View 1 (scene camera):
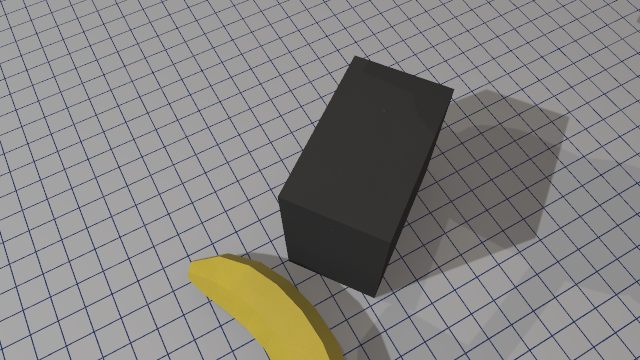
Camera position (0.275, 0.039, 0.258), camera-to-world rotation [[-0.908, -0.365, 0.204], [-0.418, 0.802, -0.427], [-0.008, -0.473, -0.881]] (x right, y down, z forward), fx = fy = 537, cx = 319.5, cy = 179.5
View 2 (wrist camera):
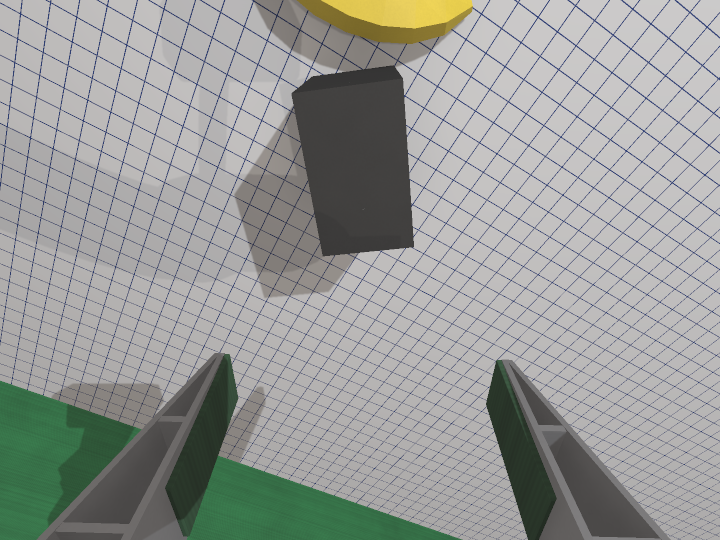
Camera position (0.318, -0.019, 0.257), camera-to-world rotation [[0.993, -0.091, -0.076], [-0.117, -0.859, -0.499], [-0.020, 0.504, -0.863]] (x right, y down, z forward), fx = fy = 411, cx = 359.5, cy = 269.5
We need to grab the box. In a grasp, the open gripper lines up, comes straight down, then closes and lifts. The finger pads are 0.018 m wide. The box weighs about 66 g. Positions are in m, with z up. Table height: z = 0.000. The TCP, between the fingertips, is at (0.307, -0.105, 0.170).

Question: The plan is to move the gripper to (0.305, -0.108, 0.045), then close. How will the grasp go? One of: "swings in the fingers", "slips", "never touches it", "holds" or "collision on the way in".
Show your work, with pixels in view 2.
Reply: Open fingertips: (295, 216) and (428, 218)
Their height above the table: 0.045 m
Way in: clear.
The fingers overlap it by 0.028 m from their tips.
Width at the pads: 0.047 m
Once gripped, the pads press on it head-on.
Weight: about 66 g
Center of mass: (359, 156), 0.034 m horizontally from the middle of where it's gripped
The pads can hold that.
Answer: holds

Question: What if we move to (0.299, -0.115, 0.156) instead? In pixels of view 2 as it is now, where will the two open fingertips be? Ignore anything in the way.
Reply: (231, 368) and (454, 373)

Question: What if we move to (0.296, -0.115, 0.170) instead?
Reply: (209, 403) and (453, 408)
